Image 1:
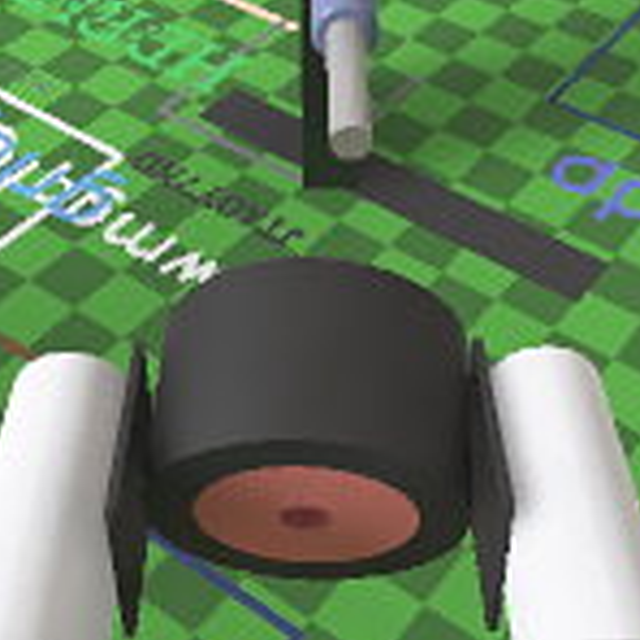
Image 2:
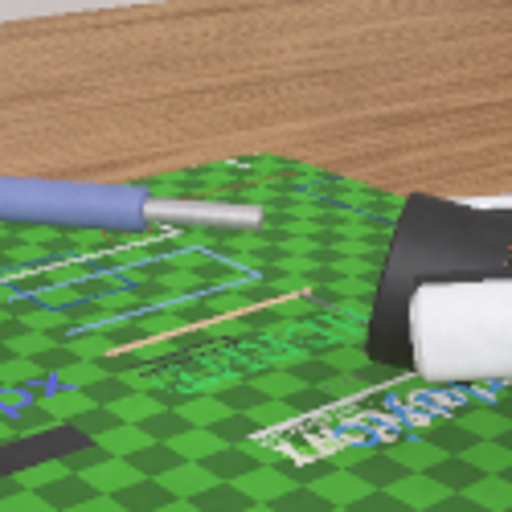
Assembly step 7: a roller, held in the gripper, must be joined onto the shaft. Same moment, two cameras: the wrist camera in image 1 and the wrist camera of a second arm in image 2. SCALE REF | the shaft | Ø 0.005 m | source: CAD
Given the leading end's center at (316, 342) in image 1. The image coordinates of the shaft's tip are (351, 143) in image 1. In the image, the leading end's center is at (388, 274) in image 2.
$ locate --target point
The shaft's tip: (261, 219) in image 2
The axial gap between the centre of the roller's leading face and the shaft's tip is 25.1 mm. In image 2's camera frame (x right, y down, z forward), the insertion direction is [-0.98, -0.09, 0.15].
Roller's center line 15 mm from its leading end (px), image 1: (309, 467)
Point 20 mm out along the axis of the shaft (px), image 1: (357, 260)
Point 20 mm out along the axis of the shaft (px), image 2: (365, 228)
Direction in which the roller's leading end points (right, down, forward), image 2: [-0.95, -0.26, 0.15]
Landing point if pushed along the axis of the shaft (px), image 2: (256, 263)
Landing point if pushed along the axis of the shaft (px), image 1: (313, 190)
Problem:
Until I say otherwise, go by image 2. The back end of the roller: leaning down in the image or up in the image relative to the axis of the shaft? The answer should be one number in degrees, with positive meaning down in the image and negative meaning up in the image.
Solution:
10
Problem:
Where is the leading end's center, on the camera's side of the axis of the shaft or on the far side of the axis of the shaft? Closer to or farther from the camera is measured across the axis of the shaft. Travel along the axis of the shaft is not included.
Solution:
Camera's side
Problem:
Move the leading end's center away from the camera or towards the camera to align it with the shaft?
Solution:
Away
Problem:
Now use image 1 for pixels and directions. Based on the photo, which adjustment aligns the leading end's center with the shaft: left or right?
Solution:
Right
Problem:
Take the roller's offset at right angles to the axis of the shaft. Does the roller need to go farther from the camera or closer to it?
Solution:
Closer to the camera, by 7.0 mm.
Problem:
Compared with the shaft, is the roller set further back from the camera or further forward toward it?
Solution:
Further back
